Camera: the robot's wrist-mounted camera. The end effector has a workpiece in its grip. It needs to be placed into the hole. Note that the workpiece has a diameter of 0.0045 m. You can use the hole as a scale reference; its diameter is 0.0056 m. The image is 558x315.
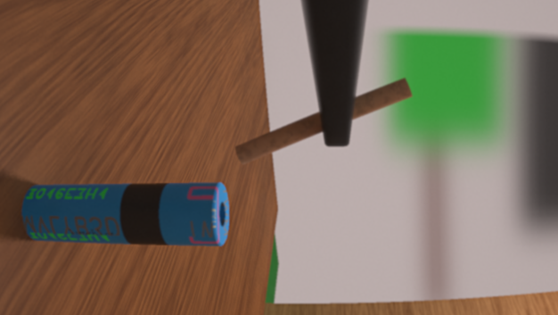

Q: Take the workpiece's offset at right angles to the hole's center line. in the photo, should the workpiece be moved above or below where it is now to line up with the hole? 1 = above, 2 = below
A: 2
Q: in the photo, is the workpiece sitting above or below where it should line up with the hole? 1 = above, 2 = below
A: 1
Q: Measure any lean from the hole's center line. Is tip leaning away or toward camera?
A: away
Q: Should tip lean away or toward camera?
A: toward
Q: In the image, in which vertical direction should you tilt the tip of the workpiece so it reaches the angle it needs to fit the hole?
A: Up
